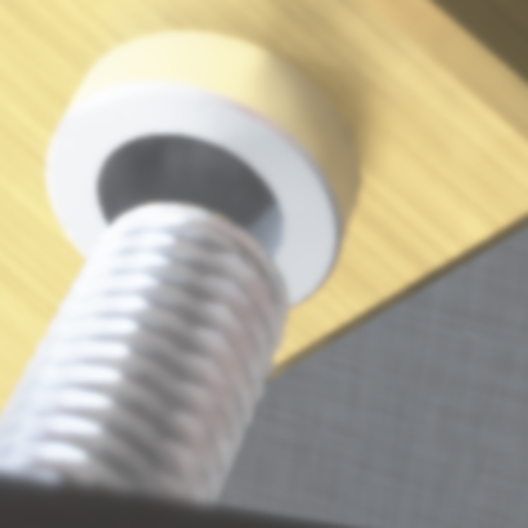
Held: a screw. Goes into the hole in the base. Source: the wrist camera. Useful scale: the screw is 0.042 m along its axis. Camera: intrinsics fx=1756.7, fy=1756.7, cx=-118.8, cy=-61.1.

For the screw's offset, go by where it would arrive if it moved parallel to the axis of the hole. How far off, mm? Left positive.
-2 mm
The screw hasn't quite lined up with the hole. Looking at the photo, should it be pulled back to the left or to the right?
It should be pulled back to the left.
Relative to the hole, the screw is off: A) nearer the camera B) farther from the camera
A
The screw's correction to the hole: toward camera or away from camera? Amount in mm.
Away from camera, 5 mm.
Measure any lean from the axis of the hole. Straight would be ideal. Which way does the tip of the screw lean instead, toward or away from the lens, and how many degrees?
Away from the lens, 2°
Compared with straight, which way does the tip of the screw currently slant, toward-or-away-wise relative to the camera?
Away from the camera
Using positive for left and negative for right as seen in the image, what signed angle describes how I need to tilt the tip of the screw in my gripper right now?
3°
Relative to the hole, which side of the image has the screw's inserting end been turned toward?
Right
